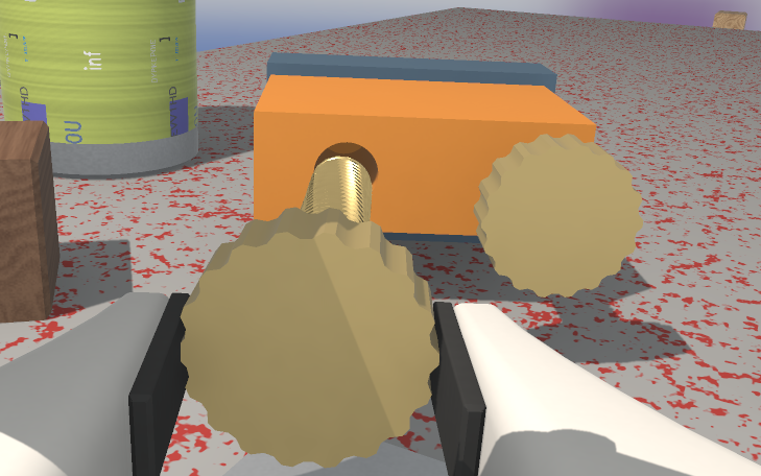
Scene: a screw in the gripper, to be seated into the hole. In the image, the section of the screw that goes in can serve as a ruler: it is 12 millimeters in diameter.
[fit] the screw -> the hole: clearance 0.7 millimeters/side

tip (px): [341, 185]
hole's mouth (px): [345, 173]
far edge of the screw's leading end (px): [341, 214]
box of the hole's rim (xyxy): [313, 142, 378, 204]
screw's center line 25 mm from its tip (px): [332, 226]
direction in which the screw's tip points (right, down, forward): [0.05, -0.34, 0.94]
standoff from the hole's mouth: 16 mm
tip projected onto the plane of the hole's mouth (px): [340, 163]
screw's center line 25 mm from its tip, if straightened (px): [341, 230]
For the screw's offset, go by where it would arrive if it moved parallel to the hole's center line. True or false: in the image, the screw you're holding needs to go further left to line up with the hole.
False
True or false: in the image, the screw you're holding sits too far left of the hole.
True
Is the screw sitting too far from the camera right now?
No
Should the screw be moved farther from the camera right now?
Yes
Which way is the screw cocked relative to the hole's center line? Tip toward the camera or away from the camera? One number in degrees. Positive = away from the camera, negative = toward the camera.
1.3
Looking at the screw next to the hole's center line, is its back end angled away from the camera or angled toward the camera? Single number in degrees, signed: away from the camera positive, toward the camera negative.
-1.3
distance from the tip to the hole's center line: 2 mm
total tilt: 3.5°
